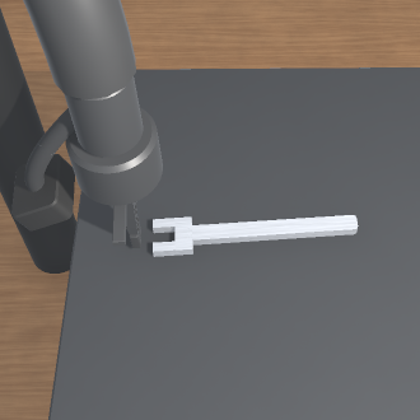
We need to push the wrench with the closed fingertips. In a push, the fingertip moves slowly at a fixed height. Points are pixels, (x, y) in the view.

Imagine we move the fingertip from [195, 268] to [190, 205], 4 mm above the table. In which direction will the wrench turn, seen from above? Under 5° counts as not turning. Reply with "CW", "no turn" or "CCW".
CW
